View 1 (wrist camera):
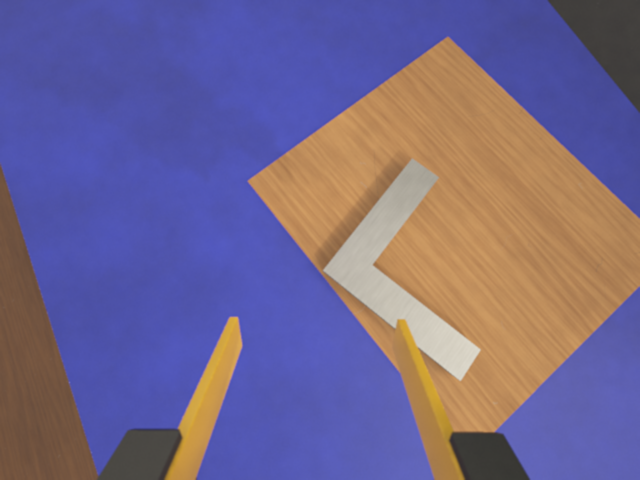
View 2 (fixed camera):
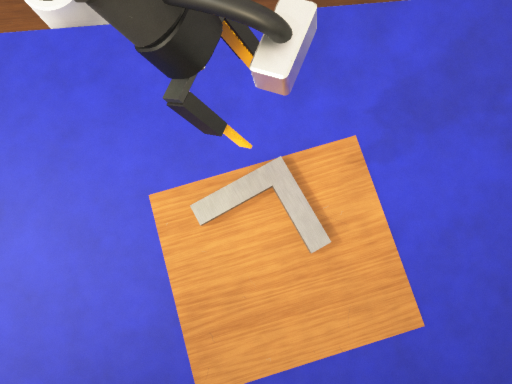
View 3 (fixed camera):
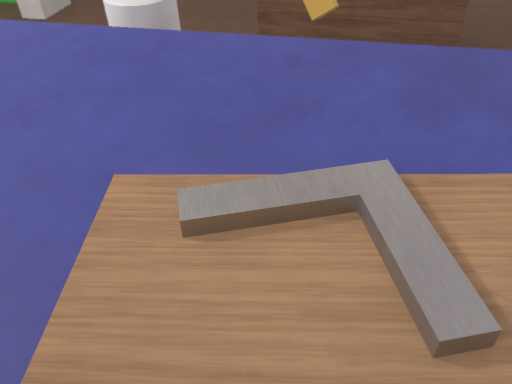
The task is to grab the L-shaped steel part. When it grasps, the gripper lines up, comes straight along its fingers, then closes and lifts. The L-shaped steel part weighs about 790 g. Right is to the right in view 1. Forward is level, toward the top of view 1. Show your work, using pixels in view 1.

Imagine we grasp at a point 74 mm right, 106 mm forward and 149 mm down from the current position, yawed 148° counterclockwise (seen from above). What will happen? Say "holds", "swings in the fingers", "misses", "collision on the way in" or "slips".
Open fingertips: (358, 190) and (412, 223)
Their height above the table: -38 mm
Way in: a finger hits the table at (381, 148).
Answer: collision on the way in
